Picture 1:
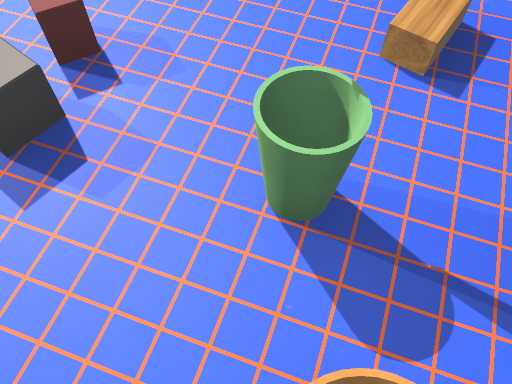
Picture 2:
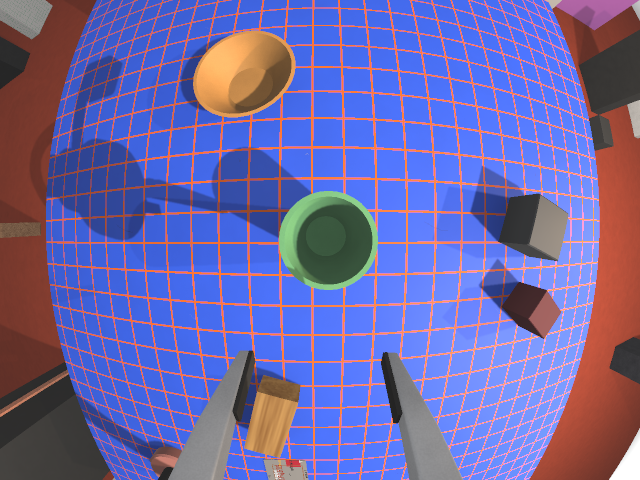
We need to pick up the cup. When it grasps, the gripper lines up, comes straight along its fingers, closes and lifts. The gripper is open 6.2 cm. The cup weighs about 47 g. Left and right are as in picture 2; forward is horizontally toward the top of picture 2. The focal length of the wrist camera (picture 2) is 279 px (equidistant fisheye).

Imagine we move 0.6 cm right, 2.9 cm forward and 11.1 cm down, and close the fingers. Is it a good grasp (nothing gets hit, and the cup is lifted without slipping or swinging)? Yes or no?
No

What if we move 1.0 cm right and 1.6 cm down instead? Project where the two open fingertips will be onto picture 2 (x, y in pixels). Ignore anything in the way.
(279, 343) and (393, 343)

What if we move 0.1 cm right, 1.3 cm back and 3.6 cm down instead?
(269, 348) and (369, 349)
